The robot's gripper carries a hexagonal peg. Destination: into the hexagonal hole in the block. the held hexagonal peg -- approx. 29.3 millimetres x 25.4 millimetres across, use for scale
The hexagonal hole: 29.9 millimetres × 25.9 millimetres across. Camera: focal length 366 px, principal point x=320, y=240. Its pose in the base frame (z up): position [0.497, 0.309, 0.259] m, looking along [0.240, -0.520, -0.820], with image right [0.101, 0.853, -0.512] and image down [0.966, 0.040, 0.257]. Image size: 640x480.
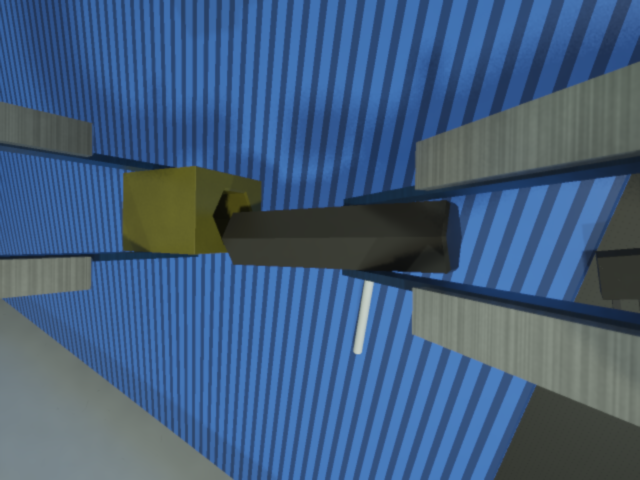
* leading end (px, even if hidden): x=241, y=238
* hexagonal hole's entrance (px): x=235, y=217
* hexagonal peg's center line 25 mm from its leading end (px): x=281, y=238
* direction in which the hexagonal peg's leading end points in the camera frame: [-0.85, 0.00, 0.52]
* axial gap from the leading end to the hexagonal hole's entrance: 2.7 mm
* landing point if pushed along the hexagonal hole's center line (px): x=237, y=238
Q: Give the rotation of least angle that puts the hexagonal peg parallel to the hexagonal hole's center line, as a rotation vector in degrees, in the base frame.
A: [-3, 0, -3]
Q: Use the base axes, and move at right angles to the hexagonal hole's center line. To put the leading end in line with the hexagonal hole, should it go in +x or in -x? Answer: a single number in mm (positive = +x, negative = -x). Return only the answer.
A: -11.0
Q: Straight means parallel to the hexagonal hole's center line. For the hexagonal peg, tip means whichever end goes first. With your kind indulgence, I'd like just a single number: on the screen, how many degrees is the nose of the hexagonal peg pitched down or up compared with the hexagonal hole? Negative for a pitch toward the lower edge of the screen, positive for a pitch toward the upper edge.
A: -2°
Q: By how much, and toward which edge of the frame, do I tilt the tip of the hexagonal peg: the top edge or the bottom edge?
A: 2° toward the top edge
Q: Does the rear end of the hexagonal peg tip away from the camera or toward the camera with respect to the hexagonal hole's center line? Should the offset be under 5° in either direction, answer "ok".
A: ok
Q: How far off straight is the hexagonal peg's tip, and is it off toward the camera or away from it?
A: 4°, away from the camera
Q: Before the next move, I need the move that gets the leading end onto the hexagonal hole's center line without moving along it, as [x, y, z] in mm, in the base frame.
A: [-11.0, -0.1, -0.8]
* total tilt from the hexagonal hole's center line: 4°
